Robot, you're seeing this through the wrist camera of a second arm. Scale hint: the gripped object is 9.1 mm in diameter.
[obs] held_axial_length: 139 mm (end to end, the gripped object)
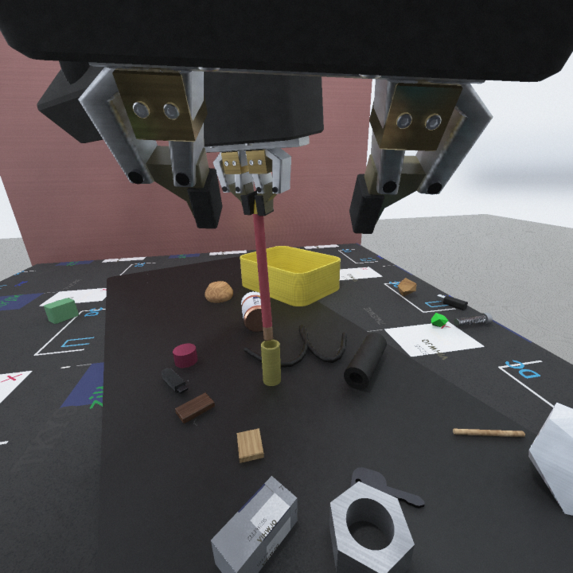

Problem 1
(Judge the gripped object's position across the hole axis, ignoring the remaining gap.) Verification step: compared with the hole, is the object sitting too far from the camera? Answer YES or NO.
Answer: YES

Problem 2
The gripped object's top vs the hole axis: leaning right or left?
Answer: left

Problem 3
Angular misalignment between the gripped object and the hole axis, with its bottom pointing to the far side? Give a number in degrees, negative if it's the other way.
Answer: -7.3

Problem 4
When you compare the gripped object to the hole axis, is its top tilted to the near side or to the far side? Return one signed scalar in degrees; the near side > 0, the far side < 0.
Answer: -7.3

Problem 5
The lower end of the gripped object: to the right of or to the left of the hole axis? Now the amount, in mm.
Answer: left, 1 mm

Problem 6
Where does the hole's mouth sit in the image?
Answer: (270, 344)

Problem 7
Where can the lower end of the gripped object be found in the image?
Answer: (268, 339)

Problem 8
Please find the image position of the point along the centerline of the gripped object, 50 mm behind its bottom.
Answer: (264, 289)

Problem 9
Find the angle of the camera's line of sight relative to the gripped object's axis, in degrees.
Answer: 65.9 degrees

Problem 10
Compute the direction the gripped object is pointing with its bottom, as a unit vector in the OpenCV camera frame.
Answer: [0.06, 0.97, 0.24]

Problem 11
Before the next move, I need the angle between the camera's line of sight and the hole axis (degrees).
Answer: 57.6 degrees

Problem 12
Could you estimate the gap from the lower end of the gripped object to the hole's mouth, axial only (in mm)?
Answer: 1 mm

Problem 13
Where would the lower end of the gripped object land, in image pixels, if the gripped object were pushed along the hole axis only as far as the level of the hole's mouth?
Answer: (268, 339)
